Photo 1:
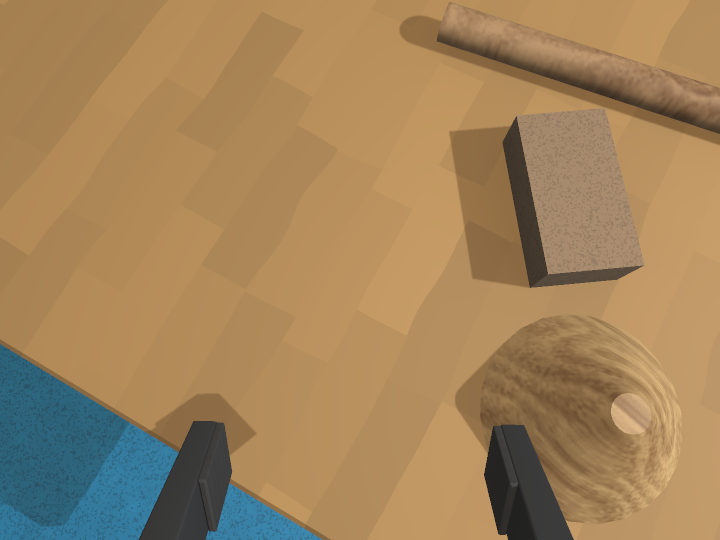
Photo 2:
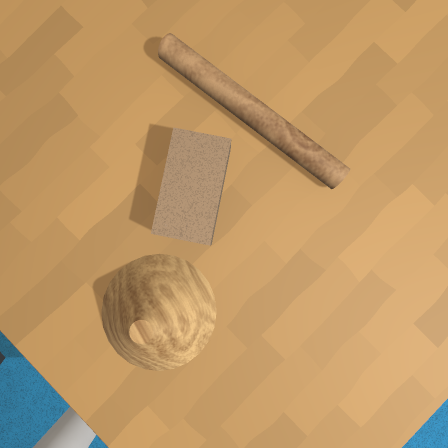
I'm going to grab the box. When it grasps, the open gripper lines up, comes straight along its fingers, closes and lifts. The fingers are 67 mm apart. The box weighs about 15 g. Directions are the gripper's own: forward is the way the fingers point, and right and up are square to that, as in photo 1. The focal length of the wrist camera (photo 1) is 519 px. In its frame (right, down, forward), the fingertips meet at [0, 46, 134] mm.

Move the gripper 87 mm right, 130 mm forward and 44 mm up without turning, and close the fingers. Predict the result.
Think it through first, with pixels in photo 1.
Open fingertips: [484, 143] and [638, 144]
Their height above the table: 14 mm
Way in: clear.
The fingers overlap it by 21 mm from their tips.
Width at the pads: 40 mm
Once gripped, the pads press on it head-on.
Weight: about 15 g
Center of mass: [567, 198]
The pads can hold that.
Answer: It's held firmly, and lifts cleanly.

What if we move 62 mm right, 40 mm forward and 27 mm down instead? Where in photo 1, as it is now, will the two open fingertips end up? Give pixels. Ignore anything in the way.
[439, 414] and [630, 416]

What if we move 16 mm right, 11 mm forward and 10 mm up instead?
[294, 389] and [545, 392]

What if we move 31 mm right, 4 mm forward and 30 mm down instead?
[348, 509] and [576, 512]
